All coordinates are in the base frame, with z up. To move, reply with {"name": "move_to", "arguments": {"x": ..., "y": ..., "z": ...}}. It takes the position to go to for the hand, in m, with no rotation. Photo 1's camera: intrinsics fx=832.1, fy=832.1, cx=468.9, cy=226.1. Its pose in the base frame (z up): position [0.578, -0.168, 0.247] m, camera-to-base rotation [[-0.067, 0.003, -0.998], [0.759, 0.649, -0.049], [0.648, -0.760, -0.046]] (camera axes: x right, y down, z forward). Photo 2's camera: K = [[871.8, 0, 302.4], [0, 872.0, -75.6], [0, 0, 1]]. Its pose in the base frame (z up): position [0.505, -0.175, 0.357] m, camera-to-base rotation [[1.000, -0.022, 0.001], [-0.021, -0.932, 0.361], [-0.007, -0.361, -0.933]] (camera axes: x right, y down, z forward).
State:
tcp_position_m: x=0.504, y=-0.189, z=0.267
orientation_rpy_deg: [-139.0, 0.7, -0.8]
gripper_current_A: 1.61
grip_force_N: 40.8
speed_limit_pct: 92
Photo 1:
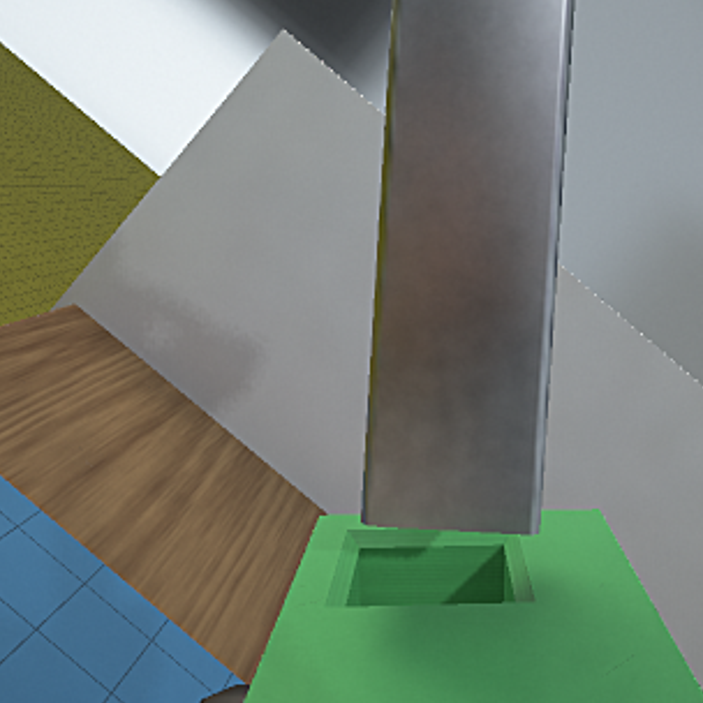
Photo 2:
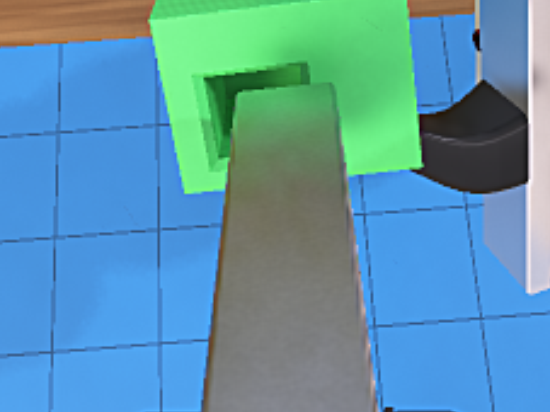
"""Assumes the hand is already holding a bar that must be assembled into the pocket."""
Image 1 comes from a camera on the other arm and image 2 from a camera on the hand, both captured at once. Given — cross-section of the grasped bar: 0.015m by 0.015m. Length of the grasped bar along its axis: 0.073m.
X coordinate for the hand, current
0.504 m
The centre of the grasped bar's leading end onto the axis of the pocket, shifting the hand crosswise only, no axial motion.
{"name": "move_to", "arguments": {"x": 0.499, "y": -0.191, "z": 0.265}}
